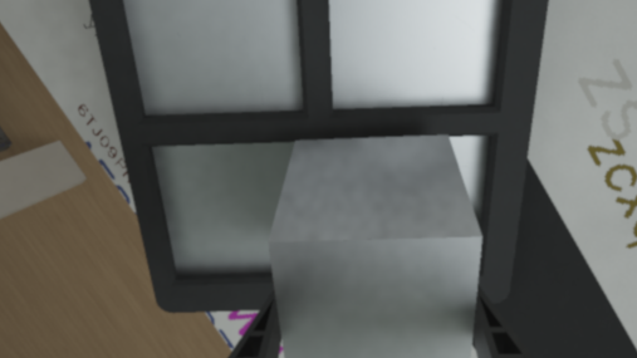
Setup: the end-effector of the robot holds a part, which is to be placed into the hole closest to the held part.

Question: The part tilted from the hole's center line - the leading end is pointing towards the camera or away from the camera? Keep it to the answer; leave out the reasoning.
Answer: towards
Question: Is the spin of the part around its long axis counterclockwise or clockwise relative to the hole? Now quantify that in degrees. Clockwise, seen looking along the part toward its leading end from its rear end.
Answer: counterclockwise, 1°
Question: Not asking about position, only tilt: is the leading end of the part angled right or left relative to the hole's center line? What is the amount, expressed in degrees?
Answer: right, 3°
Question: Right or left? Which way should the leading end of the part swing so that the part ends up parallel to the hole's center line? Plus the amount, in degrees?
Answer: left, 3°
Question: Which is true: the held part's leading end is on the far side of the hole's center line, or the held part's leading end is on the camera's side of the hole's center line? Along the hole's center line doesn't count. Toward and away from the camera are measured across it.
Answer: camera's side
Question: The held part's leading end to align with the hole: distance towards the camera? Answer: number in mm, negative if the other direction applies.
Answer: -13.5
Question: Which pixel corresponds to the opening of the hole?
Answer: [411, 211]
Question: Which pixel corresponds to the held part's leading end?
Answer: [373, 205]
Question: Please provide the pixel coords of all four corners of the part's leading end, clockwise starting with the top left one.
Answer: [295, 140], [448, 134], [441, 262], [307, 265]
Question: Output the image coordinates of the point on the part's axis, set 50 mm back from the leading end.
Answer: [374, 274]
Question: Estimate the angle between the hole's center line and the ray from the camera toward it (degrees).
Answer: 26°
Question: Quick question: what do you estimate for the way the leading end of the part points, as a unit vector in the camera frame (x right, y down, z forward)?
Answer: [0.04, -0.54, 0.84]
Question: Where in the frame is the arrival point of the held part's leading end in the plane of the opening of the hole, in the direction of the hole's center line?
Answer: [371, 191]
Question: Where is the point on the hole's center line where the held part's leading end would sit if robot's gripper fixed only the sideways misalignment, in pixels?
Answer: [415, 225]
